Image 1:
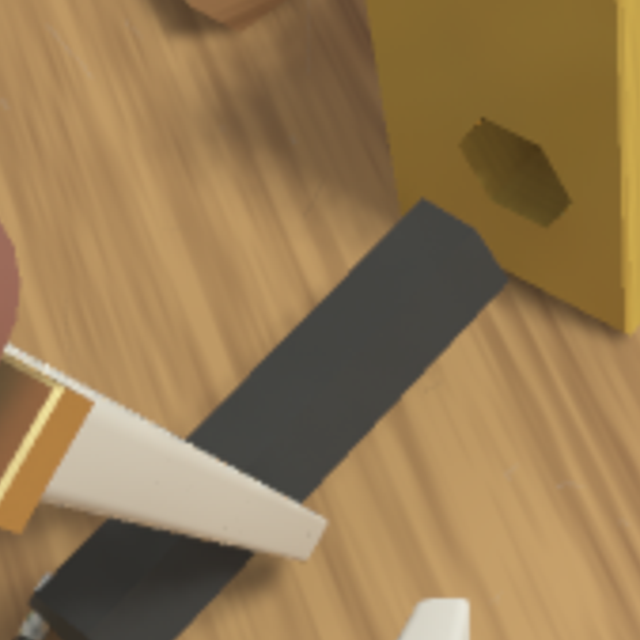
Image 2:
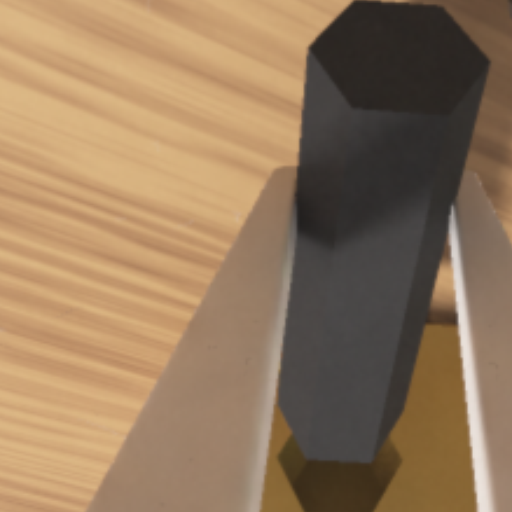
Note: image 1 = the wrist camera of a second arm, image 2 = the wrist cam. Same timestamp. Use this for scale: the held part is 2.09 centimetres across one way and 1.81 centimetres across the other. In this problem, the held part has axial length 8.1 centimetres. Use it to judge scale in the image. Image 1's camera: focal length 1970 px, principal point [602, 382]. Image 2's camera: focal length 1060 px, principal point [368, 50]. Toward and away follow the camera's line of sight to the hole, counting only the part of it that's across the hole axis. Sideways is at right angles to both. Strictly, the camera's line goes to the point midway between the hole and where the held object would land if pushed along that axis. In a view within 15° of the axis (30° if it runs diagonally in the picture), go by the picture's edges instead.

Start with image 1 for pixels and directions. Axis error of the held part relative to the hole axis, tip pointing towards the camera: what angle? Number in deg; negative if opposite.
6
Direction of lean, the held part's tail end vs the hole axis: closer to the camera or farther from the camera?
Farther
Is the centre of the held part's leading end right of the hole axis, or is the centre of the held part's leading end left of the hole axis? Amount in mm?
Right, 1.4 mm
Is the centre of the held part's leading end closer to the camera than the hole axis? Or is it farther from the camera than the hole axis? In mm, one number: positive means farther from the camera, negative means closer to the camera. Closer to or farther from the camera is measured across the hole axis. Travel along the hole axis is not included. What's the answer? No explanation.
1.8
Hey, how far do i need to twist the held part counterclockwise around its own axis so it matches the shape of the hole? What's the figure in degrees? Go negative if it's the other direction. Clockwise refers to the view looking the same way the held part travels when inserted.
0
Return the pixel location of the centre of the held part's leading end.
[456, 249]
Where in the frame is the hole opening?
[514, 174]
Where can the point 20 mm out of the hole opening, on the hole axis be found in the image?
[436, 256]
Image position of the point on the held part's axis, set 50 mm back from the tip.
[233, 483]
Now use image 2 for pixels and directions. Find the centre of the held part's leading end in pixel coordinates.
[340, 408]
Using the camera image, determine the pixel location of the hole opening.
[339, 458]
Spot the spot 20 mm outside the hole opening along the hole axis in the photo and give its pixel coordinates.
[342, 410]
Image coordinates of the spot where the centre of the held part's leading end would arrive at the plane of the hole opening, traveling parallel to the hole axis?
[338, 445]
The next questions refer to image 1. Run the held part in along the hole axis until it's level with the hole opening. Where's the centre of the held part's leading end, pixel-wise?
[517, 184]
